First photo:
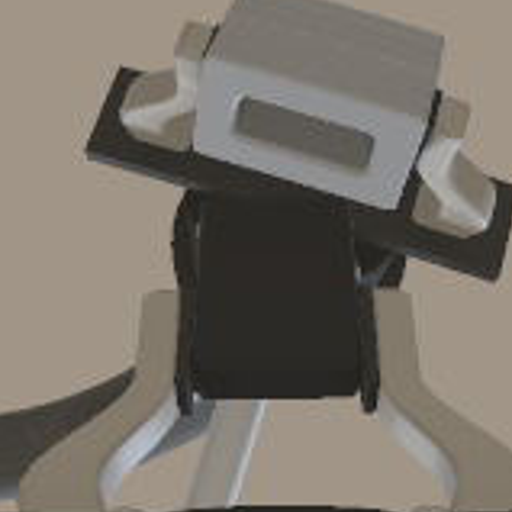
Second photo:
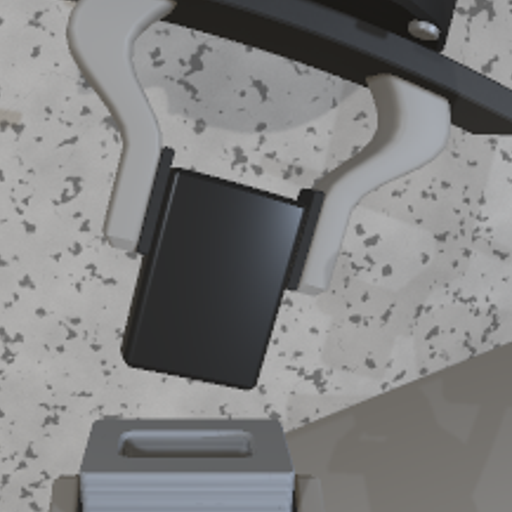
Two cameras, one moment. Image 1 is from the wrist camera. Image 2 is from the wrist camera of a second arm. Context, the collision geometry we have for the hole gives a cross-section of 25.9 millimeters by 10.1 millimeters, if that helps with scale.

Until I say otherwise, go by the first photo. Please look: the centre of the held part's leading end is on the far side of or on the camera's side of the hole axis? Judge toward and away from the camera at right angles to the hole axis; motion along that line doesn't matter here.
far side

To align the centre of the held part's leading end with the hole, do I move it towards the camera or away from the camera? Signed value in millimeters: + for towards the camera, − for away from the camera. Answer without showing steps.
3.4

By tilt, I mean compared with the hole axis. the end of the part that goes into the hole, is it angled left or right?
left

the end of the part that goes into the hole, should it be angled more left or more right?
right

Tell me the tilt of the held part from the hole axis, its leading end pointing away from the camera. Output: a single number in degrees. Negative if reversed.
7

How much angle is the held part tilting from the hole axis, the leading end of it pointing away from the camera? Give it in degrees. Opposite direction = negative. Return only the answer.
7

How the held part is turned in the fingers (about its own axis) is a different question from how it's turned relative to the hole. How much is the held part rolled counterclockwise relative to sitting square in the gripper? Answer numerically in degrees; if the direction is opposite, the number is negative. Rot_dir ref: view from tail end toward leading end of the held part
0

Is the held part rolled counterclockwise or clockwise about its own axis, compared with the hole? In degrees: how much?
9° counterclockwise

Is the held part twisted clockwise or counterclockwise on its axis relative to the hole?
counterclockwise
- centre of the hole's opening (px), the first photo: (302, 137)
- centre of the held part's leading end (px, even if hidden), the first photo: (276, 213)
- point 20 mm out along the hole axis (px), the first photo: (274, 216)
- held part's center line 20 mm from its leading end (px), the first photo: (276, 300)
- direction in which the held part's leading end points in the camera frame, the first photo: [-0.01, -0.78, 0.63]
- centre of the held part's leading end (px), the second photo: (186, 373)
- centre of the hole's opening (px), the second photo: (187, 443)
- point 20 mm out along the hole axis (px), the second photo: (187, 349)
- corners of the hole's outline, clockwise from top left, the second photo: (125, 432), (248, 432), (253, 455), (121, 455)
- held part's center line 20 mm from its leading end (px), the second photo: (214, 270)
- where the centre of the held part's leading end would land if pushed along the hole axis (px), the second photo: (186, 451)
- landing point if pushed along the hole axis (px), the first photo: (299, 149)

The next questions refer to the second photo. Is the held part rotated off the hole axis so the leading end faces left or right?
left

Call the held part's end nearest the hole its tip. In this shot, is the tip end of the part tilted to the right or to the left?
It's tilted to the left.
